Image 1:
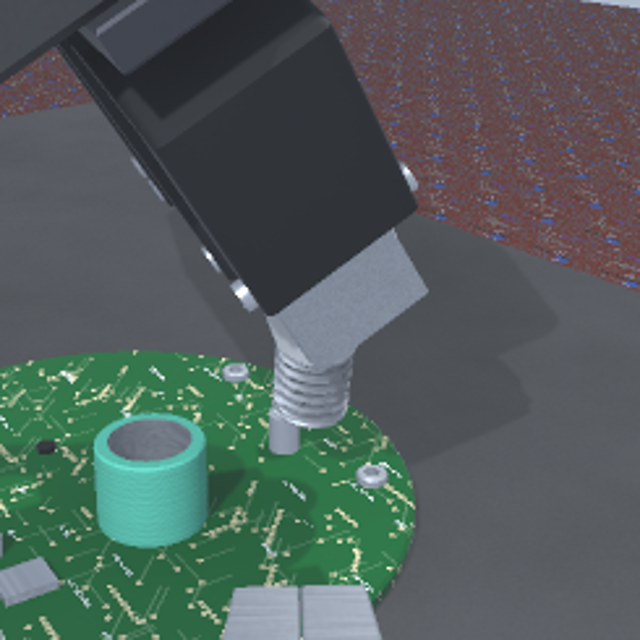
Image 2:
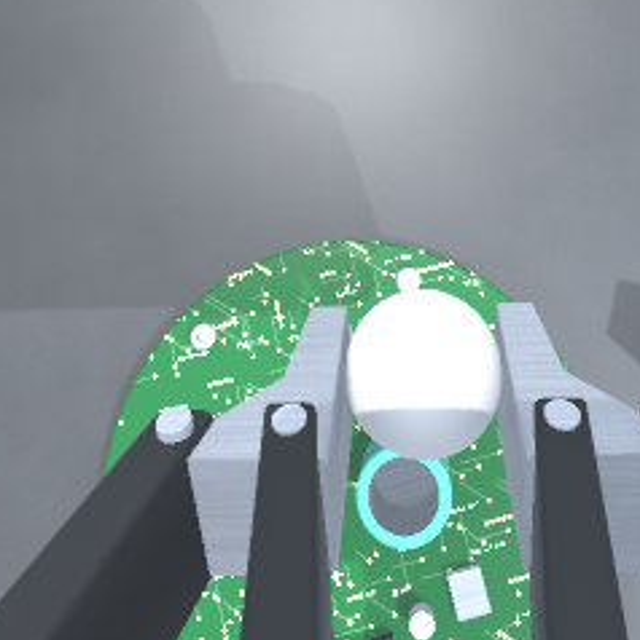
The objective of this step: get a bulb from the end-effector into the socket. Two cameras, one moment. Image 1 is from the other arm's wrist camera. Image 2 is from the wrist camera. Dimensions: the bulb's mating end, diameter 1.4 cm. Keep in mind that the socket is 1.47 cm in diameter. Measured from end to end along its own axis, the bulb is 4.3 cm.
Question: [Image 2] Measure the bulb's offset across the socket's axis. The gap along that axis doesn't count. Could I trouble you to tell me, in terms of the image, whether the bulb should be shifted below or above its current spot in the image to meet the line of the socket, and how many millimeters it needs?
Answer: Below, 29.3 mm
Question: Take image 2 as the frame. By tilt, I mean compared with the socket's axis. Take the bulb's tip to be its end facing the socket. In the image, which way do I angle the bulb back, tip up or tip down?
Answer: Tip up
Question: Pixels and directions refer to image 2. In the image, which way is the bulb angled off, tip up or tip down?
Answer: Tip down
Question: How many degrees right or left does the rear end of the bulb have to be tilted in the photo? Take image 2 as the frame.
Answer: 9.2° left.
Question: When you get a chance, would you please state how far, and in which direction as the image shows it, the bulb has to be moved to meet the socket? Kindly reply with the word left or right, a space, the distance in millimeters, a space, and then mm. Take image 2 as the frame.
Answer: right 0.8 mm
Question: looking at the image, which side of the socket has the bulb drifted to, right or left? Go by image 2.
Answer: left
